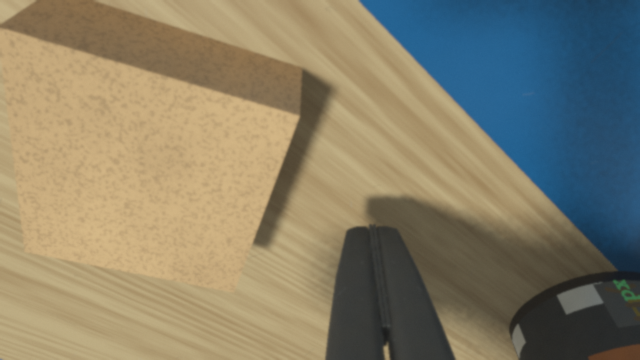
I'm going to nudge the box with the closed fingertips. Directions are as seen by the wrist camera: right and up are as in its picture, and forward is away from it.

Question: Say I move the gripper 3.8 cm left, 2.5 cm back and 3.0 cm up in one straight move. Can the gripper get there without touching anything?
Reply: No

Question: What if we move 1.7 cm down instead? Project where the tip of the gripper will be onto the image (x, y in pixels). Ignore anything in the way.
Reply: (370, 286)

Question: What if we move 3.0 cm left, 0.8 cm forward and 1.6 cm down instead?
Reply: (281, 277)

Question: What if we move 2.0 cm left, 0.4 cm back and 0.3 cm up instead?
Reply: (309, 226)

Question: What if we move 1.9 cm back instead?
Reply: (378, 241)

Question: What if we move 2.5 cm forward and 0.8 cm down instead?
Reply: (363, 246)

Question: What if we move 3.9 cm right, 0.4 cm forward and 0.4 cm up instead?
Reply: (482, 222)
